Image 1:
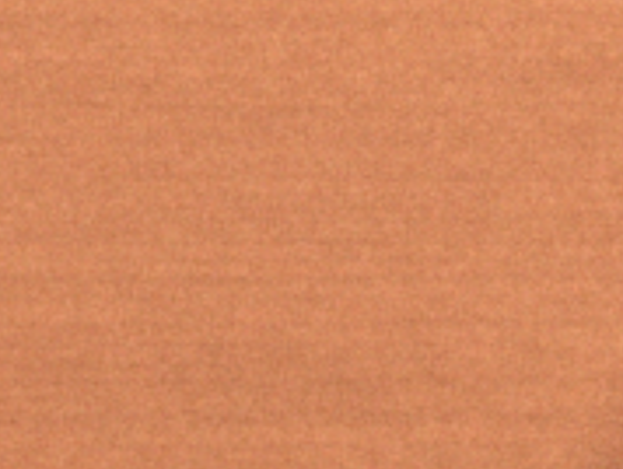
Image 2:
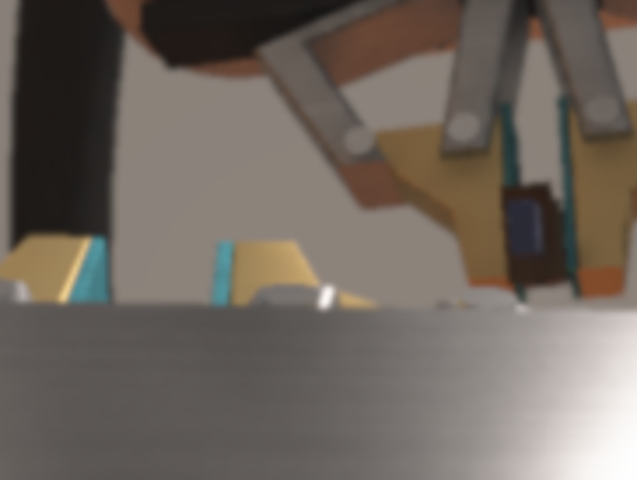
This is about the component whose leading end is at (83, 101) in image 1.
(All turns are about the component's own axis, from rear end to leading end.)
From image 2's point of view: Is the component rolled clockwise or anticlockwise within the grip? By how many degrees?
0°
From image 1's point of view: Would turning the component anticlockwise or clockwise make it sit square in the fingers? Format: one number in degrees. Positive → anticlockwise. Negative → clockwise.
0
